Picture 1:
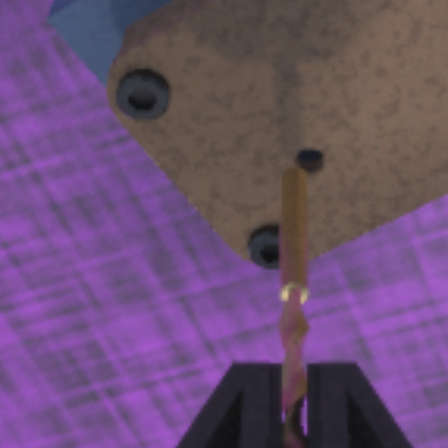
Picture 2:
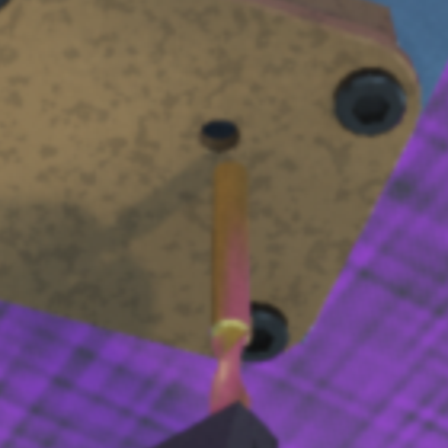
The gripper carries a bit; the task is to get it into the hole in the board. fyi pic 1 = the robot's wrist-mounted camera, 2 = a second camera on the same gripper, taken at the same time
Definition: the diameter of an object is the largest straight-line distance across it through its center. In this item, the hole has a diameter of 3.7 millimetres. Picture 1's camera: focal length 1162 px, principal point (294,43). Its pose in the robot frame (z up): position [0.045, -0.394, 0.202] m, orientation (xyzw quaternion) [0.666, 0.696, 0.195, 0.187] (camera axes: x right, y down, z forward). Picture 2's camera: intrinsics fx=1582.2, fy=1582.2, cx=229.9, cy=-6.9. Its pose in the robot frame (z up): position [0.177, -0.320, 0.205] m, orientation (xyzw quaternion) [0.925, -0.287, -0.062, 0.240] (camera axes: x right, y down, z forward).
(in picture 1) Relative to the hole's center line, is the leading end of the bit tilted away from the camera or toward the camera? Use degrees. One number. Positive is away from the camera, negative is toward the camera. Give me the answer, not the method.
2

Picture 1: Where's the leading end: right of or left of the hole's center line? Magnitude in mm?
1.9 mm left

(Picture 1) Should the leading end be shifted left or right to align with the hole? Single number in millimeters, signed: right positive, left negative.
1.9

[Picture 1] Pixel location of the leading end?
(294,176)

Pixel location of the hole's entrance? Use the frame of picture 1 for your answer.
(309,161)

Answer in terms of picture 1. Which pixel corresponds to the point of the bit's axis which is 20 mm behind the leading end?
(294,285)

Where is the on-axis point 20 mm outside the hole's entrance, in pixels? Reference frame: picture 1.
(311,271)

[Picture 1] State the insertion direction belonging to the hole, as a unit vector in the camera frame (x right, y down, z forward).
[0.00, -0.52, 0.85]

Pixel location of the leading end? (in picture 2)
(230,173)

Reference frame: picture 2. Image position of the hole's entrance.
(219,137)

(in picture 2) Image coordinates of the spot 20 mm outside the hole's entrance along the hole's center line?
(223,276)

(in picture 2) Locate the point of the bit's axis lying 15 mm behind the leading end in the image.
(230,281)

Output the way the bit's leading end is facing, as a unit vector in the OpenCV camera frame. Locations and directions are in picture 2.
[0.00, -0.49, 0.87]

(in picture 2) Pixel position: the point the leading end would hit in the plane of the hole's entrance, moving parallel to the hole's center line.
(229,152)

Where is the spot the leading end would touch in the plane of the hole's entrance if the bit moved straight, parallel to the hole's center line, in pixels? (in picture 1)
(294,160)
